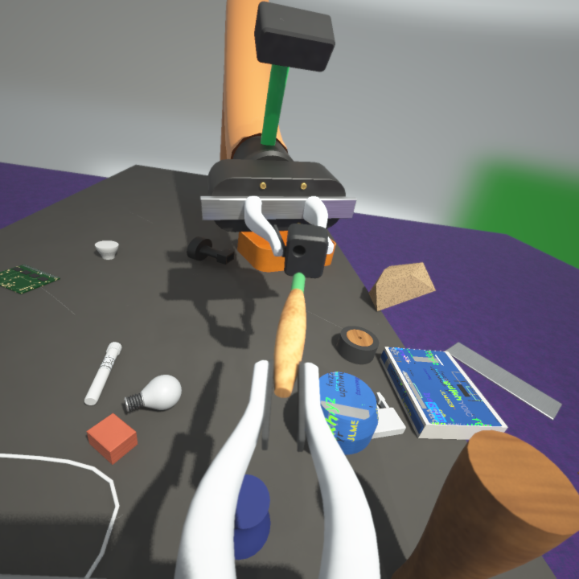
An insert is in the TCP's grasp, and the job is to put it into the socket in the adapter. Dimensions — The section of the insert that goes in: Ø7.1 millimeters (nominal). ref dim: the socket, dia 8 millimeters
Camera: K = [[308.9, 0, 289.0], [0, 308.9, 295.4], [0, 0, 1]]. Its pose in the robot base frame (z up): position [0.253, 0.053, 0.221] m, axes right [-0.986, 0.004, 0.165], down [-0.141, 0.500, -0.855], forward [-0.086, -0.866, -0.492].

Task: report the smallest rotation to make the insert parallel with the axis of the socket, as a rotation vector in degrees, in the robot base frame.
[-1, 1, 5]

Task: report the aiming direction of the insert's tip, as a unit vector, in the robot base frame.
[-0.08, -0.99, 0.15]

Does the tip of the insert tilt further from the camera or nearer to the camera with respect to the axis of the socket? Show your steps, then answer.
If it were straight, the insert would be seen about 36° from end-on
It's seen about 34° from end-on
Its rear end leans 36 - 34 = 2° nearer to the camera, so its tip points further from the camera
So: Further

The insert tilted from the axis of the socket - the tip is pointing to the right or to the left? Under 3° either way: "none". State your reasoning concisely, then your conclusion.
Tip at (299, 276)
50 mm back along its center line: (290, 338)
If it were straight, that would be at (299, 341)
The difference has a component of 8.8 px to the left
At about 2.23 px/mm, that's 8.8 / 2.23 = 3.9 mm
Its rear end leans asin(3.9 / 50) = 4° that way, so its tip points to the right
So: Right

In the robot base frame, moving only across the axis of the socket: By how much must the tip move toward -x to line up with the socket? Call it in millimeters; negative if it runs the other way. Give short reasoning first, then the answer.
Move to the right ≈ -0.1 mm, along [-0.98, 0.03, 0.18]
Move further from the camera ≈ -1.4 mm, along [-0.18, -0.17, -0.97]
x: -0.1 × -0.98 + -1.4 × -0.18 = 0.4 mm
So: -0.4

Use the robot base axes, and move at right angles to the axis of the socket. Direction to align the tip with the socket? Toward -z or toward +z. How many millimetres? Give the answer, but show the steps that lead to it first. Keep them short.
Move to the right ≈ -0.1 mm, along [-0.98, 0.03, 0.18]
Move further from the camera ≈ -1.4 mm, along [-0.18, -0.17, -0.97]
z: -0.1 × 0.18 + -1.4 × -0.97 = 1.3 mm
So: +z, 1.3 mm

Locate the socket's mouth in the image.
(298, 251)

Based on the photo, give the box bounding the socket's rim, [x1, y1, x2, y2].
[292, 245, 305, 256]

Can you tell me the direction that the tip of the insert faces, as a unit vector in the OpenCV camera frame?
[0.10, -0.60, 0.79]

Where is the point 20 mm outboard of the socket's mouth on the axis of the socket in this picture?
(298, 269)

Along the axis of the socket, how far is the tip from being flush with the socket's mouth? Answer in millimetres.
24.9 mm

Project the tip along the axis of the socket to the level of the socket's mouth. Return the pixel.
(299, 253)

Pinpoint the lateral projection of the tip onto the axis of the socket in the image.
(298, 274)
